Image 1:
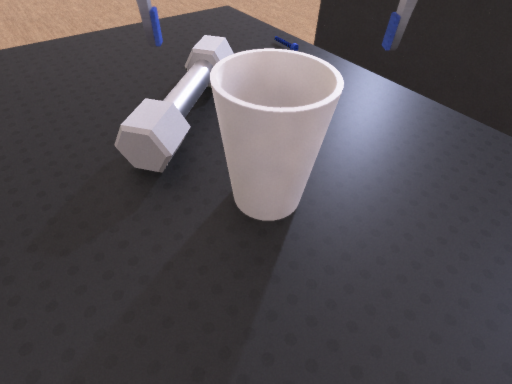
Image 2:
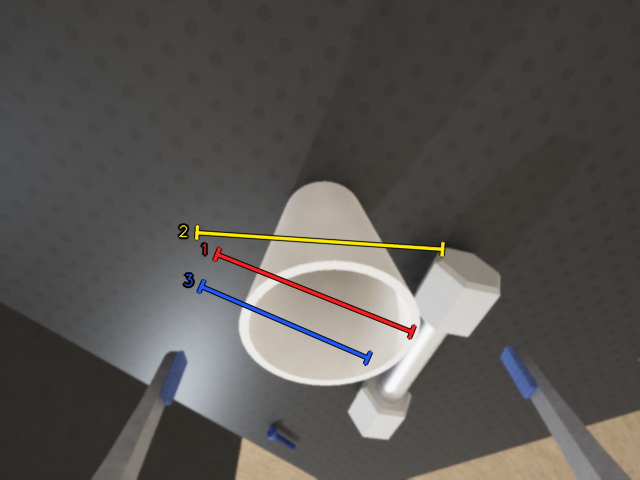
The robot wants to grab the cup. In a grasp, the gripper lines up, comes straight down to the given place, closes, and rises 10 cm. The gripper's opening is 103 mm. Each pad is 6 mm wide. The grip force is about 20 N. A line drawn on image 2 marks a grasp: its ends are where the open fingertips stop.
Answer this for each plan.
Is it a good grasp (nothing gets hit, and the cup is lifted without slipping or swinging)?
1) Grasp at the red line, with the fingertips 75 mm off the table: Yes
